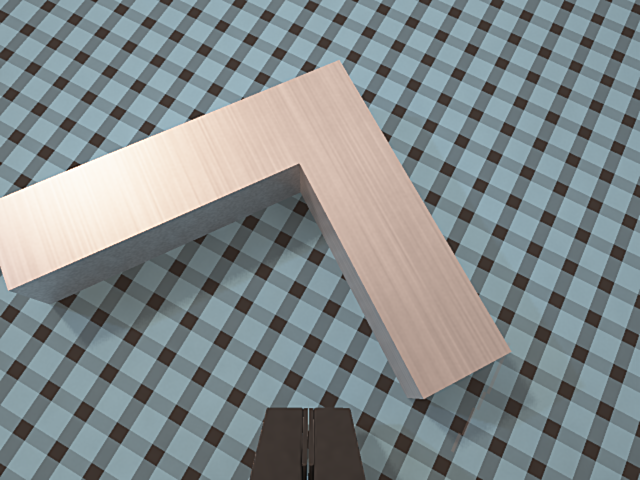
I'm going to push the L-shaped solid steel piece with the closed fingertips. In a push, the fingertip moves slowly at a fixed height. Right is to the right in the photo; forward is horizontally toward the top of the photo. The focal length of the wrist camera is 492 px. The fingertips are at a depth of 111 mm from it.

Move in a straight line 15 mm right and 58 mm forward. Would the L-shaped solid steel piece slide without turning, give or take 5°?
No.
